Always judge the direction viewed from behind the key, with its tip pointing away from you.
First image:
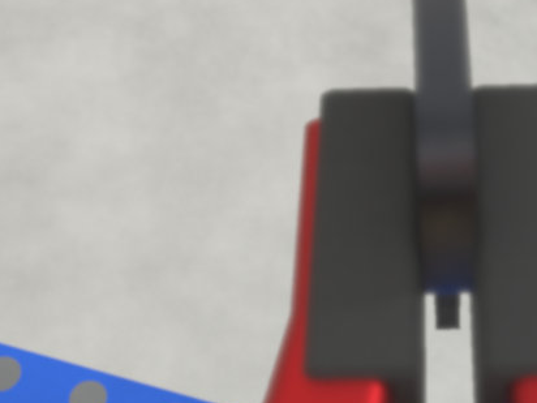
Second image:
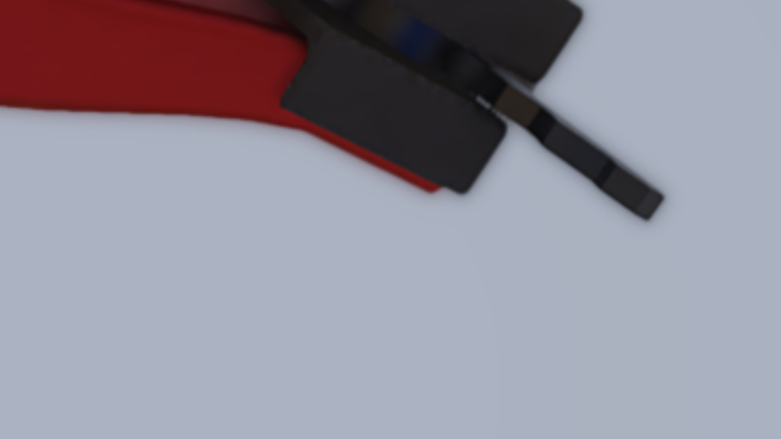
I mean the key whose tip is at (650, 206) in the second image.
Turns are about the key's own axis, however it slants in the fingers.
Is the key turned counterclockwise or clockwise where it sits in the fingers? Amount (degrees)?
Counterclockwise, 1°
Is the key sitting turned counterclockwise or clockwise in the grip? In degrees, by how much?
Counterclockwise, 1°
